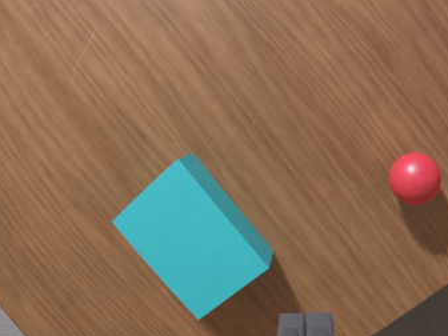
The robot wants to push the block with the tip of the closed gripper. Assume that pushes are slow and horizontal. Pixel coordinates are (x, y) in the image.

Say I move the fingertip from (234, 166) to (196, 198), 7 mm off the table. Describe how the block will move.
It slides, and turns counterclockwise by about 20° (seen from above).
